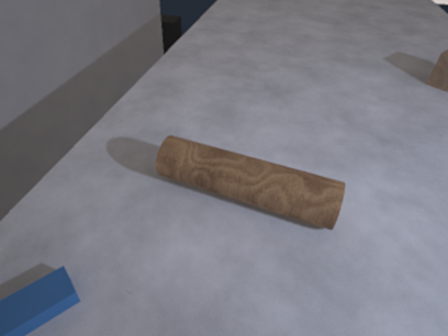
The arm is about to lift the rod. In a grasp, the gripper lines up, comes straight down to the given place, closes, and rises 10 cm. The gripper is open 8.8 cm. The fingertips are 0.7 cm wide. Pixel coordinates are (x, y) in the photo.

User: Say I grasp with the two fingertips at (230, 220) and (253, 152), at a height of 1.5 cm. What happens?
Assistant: It's held firmly, and lifts cleanly.
